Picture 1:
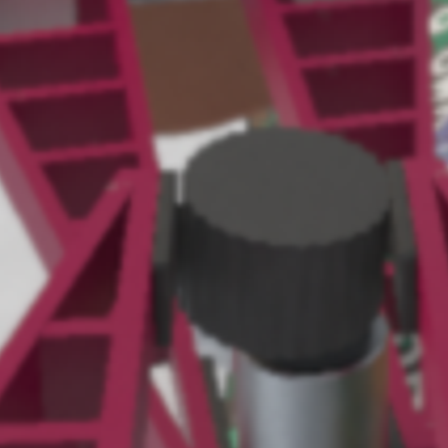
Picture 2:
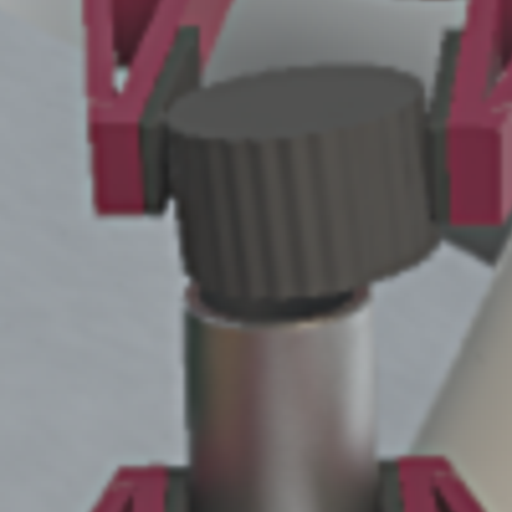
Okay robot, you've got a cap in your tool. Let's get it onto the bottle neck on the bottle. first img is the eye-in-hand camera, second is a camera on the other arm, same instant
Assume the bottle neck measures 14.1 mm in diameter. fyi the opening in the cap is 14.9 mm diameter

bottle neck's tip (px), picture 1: (309, 327)
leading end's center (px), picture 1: (278, 291)
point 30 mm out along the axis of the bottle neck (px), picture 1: (301, 31)
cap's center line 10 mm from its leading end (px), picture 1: (285, 196)
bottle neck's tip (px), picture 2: (276, 290)
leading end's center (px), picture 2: (311, 251)
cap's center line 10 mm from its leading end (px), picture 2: (295, 118)
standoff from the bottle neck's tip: 3.4 mm
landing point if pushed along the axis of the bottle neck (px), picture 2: (312, 295)
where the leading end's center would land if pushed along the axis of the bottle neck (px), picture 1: (279, 323)

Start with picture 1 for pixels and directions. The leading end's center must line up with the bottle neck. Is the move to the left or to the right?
right

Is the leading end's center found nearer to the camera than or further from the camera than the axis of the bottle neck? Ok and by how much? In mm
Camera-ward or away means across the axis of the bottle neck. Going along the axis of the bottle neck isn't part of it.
further, 0.8 mm
